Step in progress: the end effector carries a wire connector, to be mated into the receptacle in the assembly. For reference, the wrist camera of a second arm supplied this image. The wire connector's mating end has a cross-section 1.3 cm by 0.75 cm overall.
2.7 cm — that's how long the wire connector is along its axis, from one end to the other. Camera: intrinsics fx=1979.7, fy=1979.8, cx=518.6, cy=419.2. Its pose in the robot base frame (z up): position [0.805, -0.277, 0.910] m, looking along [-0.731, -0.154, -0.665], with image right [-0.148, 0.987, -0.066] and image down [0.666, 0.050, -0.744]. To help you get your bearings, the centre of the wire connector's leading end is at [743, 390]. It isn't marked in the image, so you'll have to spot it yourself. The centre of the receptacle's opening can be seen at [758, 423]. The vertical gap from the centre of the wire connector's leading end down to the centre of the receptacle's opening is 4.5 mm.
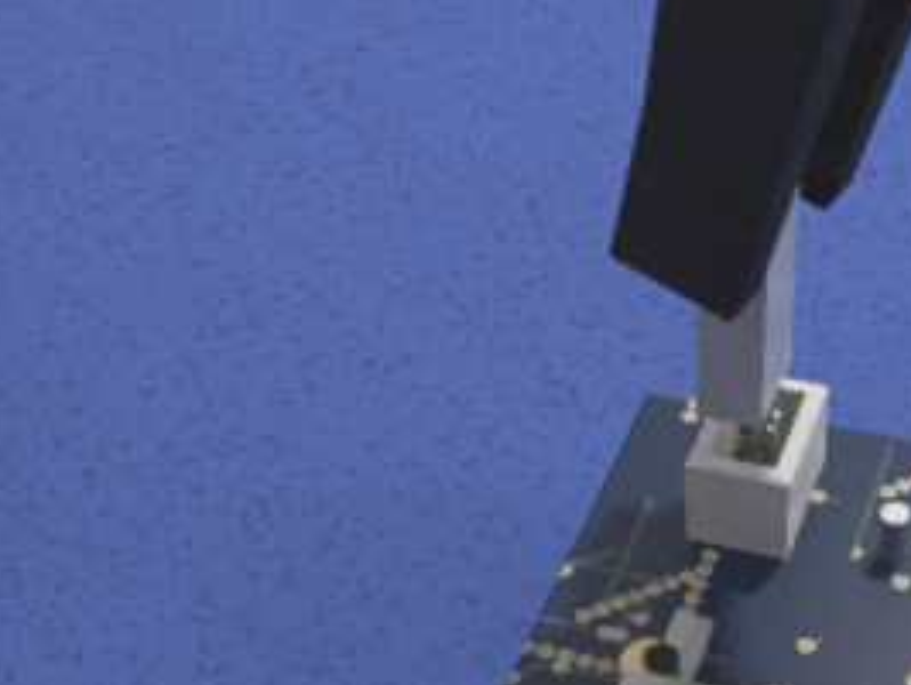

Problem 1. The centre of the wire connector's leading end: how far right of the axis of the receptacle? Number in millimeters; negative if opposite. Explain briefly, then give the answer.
Lower end at [743, 390], receptacle at [758, 423]
Gap along the axis ≈ 4.5 mm
Pushed straight in, it lands at [743, 420]
Its miss has a component of 14.7 px left
Scale that way ≈ 8.81 px/mm
Offset = 14.7 / 8.81 = 1.7 mm
=> -1.7
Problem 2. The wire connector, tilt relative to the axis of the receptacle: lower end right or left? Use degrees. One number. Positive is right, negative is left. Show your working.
Lower end at [743, 390]
10 mm back along its center line: [746, 317]
If it were straight, that would be at [744, 321]
The difference has a component of 1.3 px right
At about 9.18 px/mm, that's 1.3 / 9.18 = 0.1 mm
Its top leans asin(0.1 / 10) = 1° that way, so its lower end points left
=> -1
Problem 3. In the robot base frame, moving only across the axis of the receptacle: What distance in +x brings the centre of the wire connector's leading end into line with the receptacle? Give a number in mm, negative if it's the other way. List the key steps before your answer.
Move right ≈ 1.7 mm, along [-0.05, 1.00, 0.00]
Move away from the camera ≈ -0.5 mm, along [-1.00, -0.05, 0.00]
x: 1.7 × -0.05 + -0.5 × -1.0 = 0.4 mm
=> 0.4
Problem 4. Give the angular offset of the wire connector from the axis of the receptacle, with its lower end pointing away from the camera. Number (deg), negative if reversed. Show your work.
If it were straight, the wire connector would be seen about 49° from end-on
It's seen about 52° from end-on
Its top leans 52 - 49 = 3° away from the camera, so its lower end points toward the camera
=> -3
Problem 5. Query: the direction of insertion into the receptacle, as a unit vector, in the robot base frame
[0.00, 0.00, -1.00]
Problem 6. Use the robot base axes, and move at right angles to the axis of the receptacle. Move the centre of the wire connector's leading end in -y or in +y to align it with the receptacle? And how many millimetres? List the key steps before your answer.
Move right ≈ 1.7 mm, along [-0.05, 1.00, 0.00]
Move away from the camera ≈ -0.5 mm, along [-1.00, -0.05, 0.00]
y: 1.7 × 1.0 + -0.5 × -0.05 = 1.7 mm
=> 1.7 mm +y
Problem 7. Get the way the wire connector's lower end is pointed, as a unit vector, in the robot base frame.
[0.06, -0.01, -1.00]
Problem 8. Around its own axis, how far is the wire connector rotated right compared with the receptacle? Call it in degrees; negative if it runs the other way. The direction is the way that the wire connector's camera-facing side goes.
1
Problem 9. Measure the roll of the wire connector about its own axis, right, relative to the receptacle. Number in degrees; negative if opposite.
1
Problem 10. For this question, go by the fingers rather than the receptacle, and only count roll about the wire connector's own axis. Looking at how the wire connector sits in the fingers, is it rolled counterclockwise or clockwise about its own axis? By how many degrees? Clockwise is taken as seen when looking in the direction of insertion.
12° counterclockwise
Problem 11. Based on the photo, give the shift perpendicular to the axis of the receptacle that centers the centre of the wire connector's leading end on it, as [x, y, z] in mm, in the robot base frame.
[0.4, 1.7, 0.0]
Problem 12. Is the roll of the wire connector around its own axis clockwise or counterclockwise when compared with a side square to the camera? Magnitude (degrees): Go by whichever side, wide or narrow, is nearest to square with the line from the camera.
14° clockwise
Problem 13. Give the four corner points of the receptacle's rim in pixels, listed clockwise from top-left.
[740, 379], [807, 392], [776, 468], [707, 454]
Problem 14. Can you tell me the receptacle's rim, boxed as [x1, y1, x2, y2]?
[707, 379, 807, 468]
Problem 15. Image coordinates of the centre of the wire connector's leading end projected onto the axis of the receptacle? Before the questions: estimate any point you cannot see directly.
[758, 393]
